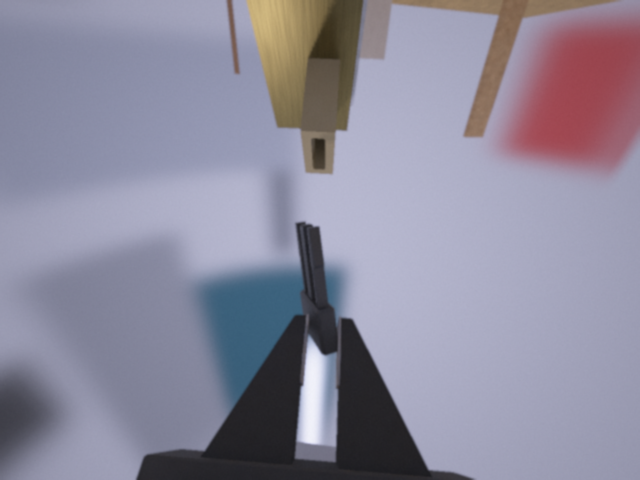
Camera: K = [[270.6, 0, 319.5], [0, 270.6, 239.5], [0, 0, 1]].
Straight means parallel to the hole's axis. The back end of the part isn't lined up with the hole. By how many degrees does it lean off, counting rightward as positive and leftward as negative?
+11°
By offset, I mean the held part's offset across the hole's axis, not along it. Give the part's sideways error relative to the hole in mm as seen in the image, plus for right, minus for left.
-2.6 mm
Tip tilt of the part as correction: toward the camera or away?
As correction, the tip should be tilted 28° away from the camera.
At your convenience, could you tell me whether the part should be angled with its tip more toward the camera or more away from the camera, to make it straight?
Away
